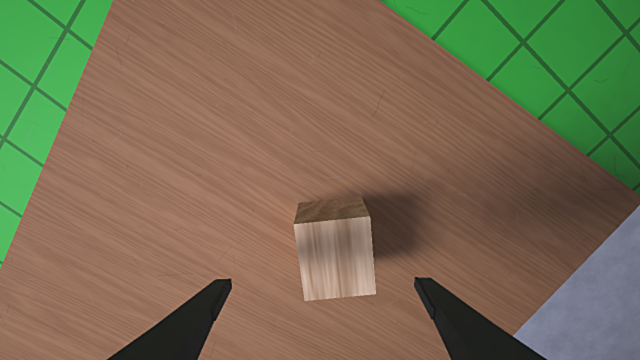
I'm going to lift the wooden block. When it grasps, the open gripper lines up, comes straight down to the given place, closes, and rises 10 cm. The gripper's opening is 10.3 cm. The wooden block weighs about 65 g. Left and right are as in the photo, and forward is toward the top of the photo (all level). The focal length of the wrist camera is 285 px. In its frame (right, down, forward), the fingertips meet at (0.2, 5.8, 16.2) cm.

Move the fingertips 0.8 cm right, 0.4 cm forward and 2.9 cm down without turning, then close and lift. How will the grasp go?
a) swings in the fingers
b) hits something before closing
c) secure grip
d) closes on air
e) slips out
c

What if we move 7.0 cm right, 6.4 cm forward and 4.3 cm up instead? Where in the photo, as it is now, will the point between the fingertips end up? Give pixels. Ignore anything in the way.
(516, 195)

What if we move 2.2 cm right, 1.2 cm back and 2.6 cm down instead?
(356, 275)

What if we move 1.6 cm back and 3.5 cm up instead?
(323, 357)

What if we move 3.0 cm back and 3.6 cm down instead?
(322, 289)
